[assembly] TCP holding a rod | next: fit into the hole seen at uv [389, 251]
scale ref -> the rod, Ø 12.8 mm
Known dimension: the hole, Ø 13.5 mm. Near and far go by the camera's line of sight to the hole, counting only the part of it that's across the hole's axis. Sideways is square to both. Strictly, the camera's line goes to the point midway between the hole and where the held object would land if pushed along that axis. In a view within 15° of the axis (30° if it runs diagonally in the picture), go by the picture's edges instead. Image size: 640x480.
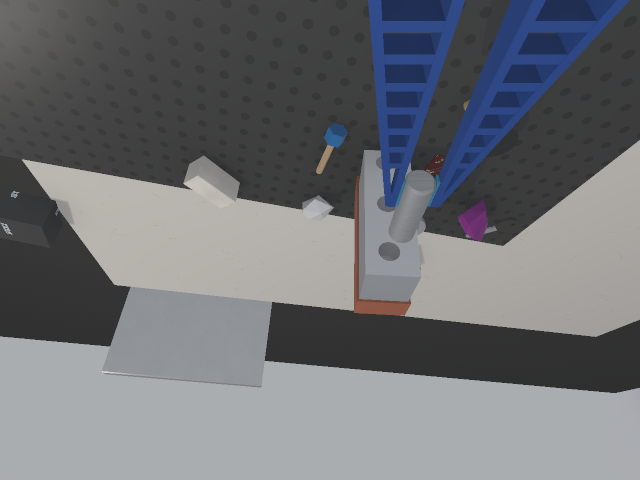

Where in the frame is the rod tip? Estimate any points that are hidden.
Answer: (400, 232)

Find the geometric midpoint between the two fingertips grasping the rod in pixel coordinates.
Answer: (411, 203)

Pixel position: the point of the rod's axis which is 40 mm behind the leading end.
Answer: (419, 185)

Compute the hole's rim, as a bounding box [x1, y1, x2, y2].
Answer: [378, 242, 400, 260]

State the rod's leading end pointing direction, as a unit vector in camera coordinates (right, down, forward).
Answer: [0.00, 0.47, 0.88]

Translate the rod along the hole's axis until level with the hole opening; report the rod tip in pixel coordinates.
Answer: (386, 272)

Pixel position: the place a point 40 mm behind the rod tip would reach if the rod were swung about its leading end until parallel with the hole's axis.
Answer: (419, 180)

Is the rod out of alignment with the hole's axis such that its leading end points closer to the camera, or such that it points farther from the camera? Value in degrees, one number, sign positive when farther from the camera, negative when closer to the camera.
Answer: +4

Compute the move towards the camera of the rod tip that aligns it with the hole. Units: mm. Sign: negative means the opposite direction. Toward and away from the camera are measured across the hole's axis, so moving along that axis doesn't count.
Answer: -14.6
